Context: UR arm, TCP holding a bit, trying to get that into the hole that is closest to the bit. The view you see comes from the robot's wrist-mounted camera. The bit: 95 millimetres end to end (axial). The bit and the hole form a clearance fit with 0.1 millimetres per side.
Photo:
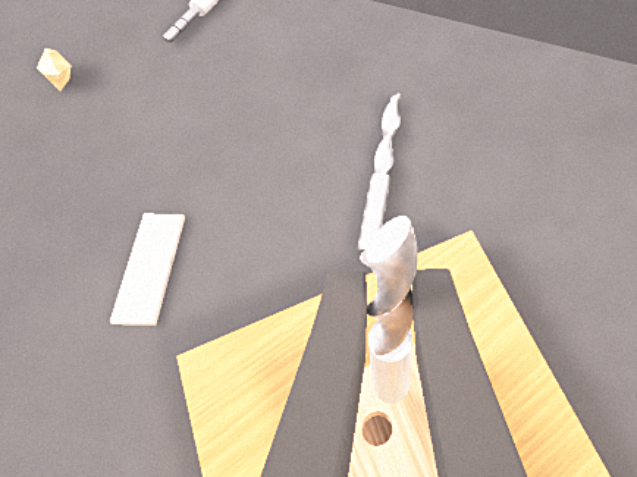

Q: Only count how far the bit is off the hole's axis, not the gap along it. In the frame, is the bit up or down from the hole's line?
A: It's up from the line in the frame.
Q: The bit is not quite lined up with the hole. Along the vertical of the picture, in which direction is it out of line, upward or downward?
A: Upward
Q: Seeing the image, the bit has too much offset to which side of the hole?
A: The right
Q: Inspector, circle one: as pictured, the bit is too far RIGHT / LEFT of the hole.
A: Right
